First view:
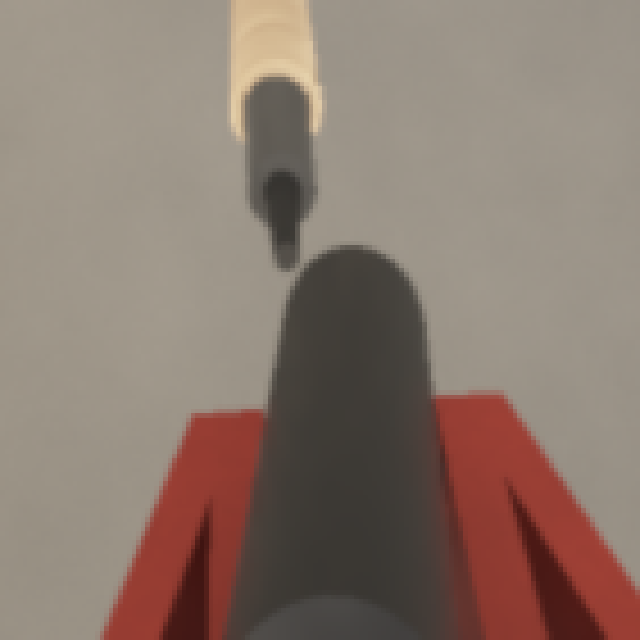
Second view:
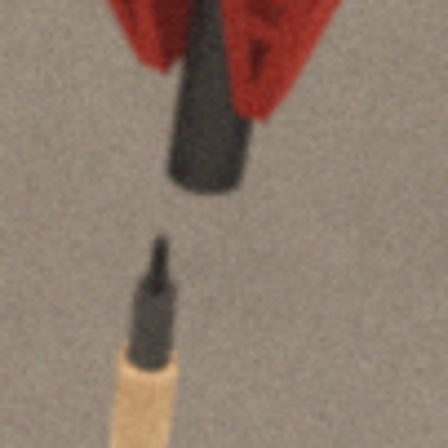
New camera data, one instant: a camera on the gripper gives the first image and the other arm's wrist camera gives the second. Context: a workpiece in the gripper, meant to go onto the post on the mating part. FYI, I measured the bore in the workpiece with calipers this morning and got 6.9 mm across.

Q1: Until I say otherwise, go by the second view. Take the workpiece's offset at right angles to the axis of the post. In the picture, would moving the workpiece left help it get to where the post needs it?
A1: Yes
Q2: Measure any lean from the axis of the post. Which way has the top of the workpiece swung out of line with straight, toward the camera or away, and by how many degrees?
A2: Away from the camera, 14°
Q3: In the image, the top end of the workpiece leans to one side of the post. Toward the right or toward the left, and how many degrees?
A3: Toward the right, 2°
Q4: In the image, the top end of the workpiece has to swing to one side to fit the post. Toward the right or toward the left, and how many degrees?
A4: Toward the left, 2°
